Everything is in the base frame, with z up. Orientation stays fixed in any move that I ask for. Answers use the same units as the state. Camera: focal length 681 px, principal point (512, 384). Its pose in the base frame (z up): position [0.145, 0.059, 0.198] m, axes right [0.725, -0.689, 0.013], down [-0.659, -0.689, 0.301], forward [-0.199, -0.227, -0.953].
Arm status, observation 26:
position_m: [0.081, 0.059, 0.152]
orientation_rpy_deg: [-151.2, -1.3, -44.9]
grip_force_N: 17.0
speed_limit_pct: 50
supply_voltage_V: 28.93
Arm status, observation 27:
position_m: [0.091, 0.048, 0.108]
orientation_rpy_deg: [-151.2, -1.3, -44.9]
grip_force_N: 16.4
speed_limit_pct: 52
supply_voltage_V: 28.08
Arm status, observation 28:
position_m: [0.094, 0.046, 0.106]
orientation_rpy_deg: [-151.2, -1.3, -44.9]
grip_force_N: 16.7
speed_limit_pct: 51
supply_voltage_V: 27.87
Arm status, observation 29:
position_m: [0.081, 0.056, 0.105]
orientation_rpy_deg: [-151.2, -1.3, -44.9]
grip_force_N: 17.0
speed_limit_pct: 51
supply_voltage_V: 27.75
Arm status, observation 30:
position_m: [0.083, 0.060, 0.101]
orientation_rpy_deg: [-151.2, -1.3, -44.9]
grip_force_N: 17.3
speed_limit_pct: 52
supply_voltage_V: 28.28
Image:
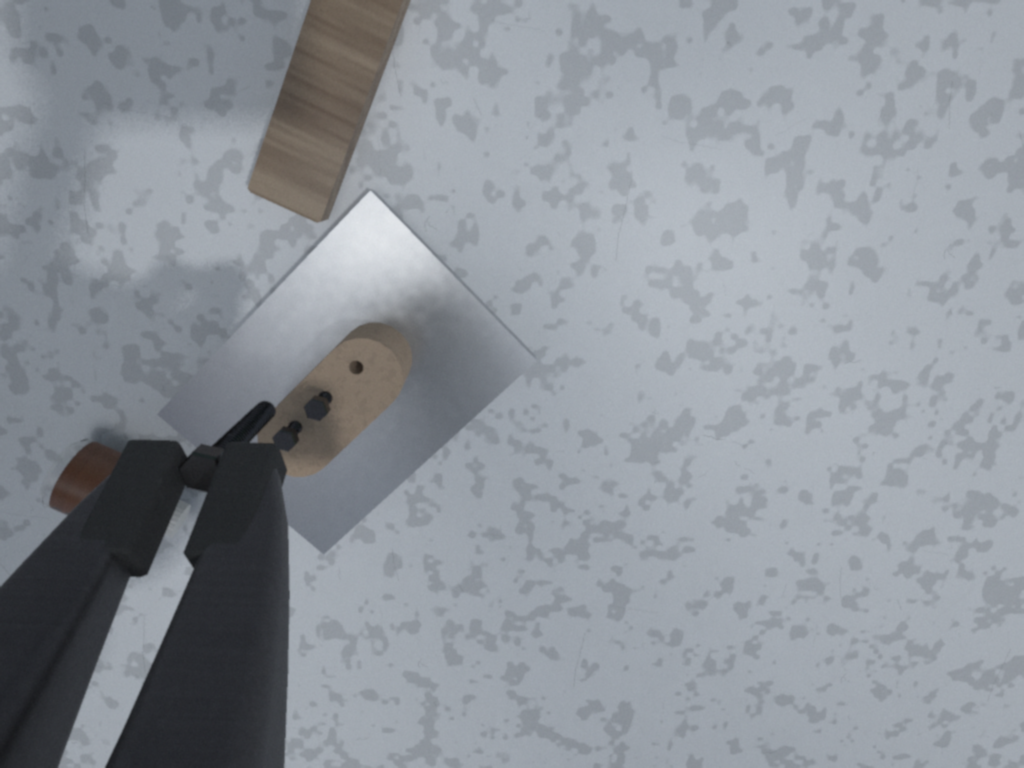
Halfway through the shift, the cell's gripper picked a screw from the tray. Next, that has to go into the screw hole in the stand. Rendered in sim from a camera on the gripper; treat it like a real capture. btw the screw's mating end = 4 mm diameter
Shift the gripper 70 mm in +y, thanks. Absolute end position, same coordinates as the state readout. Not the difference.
[0.083, 0.130, 0.101]
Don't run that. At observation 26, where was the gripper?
[0.081, 0.059, 0.152]
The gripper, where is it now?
[0.083, 0.060, 0.101]
